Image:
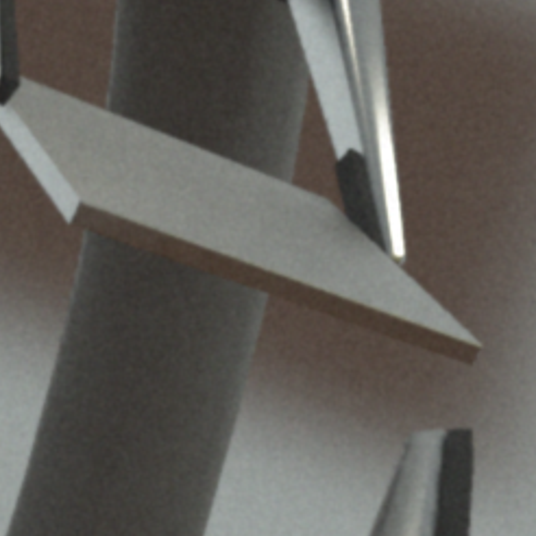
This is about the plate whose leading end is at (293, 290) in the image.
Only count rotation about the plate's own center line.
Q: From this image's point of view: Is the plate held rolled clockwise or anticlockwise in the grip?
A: anticlockwise
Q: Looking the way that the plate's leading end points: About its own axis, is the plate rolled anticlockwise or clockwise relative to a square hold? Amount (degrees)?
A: clockwise, 3°
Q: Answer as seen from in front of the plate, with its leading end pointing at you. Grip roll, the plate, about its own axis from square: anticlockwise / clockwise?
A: anticlockwise
